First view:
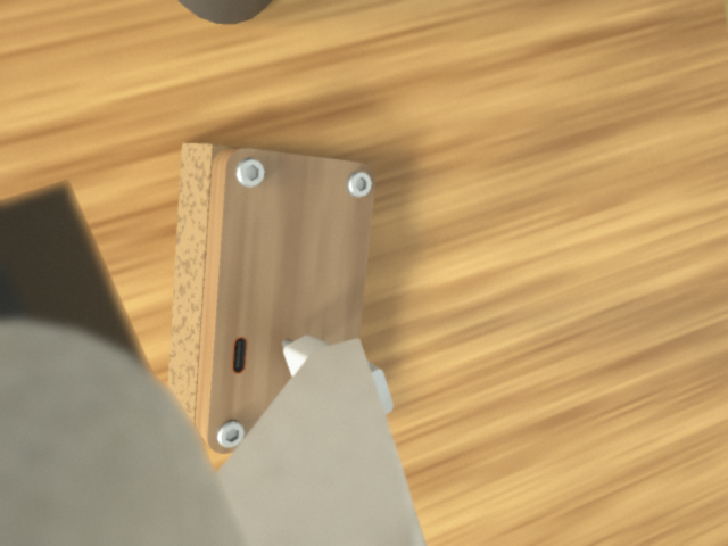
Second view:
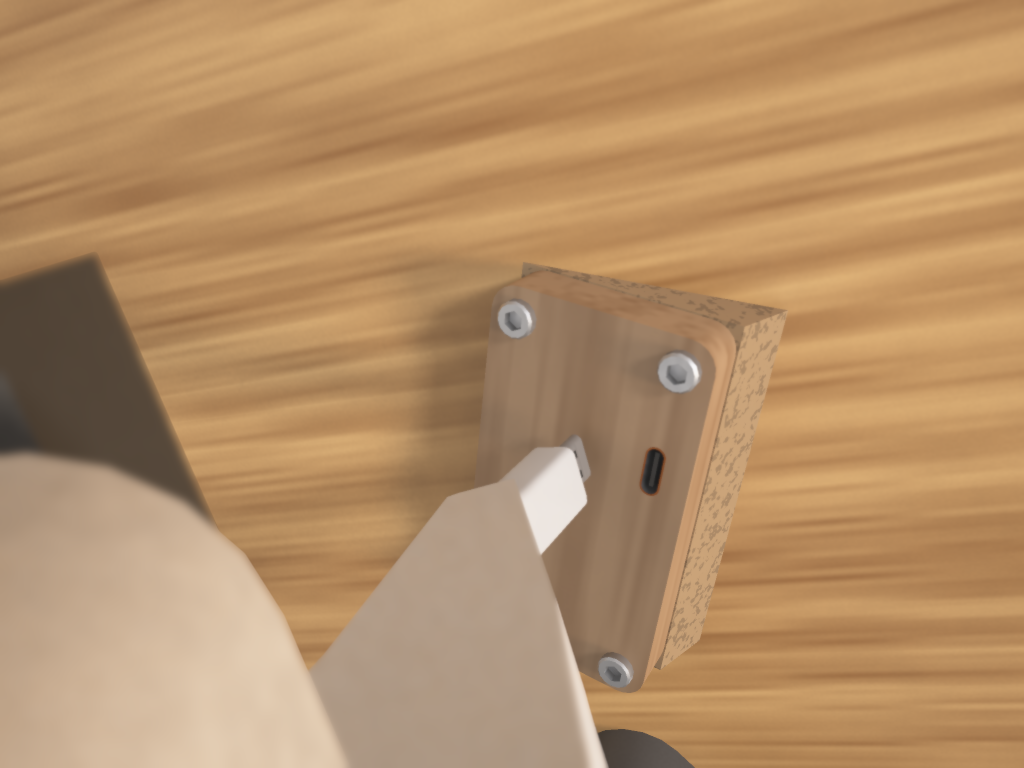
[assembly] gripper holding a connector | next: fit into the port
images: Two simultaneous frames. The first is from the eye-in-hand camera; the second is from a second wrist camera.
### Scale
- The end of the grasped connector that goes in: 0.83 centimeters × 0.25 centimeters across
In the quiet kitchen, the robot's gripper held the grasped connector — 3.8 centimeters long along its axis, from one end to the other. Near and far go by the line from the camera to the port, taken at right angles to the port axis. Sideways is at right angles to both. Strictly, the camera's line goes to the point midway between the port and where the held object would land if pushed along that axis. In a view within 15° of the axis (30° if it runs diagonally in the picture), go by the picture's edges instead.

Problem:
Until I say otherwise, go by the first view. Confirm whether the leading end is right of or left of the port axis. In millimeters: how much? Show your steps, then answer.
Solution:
Leading end at (290, 353), port at (239, 355)
Gap along the axis ≈ 2.4 mm
Pushed straight in, it lands at (286, 350)
Its miss has a component of 47.0 px right
Scale that way ≈ 3.86 px/mm
Offset = 47.0 / 3.86 = 12.2 mm
Answer: right, 12.2 mm
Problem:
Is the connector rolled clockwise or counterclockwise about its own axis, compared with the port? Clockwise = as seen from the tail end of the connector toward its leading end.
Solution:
counterclockwise
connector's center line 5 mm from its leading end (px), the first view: (298, 357)
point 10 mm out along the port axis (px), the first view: (254, 368)
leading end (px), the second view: (580, 455)
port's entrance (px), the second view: (652, 471)
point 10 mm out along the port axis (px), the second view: (628, 499)
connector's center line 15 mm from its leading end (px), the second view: (537, 499)
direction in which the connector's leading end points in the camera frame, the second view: [0.52, -0.40, 0.76]
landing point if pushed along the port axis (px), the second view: (586, 449)
